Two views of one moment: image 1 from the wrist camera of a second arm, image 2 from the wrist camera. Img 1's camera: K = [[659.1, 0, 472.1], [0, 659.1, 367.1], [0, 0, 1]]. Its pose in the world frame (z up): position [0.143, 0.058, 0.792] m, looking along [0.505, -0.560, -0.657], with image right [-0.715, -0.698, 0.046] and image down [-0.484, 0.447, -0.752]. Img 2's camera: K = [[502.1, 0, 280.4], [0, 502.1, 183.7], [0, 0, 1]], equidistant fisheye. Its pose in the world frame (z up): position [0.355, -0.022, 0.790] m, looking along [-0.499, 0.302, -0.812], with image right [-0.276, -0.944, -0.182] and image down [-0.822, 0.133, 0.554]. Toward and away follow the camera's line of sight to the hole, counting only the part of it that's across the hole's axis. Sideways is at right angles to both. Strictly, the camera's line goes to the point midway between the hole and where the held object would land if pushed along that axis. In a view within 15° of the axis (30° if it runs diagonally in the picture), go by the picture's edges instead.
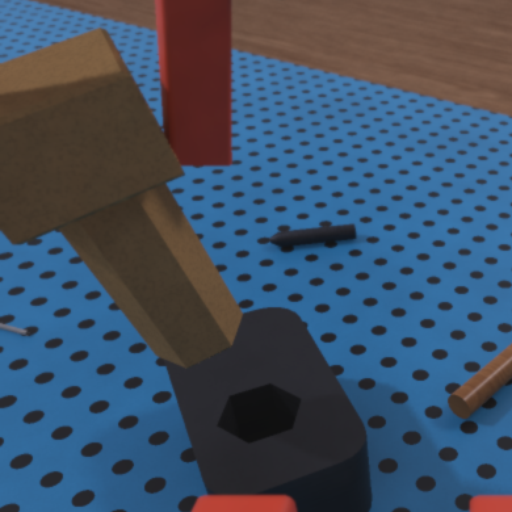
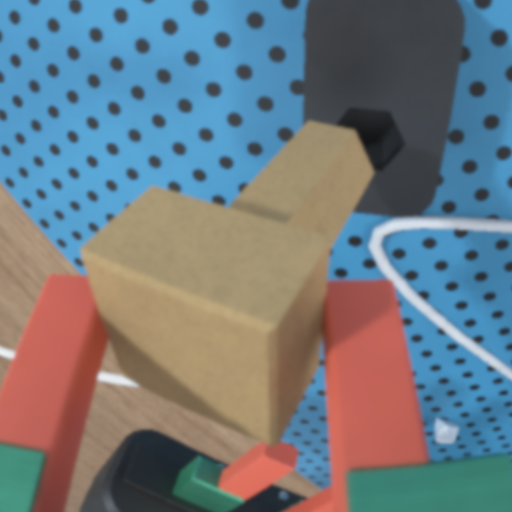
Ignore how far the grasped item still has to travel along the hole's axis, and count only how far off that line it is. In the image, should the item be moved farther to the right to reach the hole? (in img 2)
Yes

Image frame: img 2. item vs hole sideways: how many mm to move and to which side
9.7 mm, right

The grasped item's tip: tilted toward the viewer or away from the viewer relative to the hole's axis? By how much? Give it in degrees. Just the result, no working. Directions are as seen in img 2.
0°

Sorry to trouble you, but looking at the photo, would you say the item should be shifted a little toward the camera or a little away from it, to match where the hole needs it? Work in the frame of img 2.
away

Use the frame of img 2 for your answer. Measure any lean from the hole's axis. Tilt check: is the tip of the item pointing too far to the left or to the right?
right

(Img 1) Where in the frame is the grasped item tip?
(201,336)

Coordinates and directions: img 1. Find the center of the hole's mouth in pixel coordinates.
(260,411)

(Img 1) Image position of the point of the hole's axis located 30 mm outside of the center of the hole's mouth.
(241,332)

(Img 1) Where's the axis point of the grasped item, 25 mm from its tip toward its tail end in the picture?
(152,264)

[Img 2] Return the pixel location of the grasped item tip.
(329,160)

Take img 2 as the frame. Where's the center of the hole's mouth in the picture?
(366,140)

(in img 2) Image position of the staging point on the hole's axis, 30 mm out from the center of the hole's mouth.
(362,194)

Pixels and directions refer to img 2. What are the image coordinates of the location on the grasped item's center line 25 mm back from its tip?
(292,211)

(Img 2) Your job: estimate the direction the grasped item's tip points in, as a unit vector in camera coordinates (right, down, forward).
[0.42, -0.50, 0.76]

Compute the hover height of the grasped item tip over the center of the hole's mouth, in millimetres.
26.7

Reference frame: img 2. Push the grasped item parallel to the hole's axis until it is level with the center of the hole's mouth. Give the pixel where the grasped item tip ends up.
(338,116)

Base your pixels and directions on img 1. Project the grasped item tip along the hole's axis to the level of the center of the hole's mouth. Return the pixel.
(221,406)
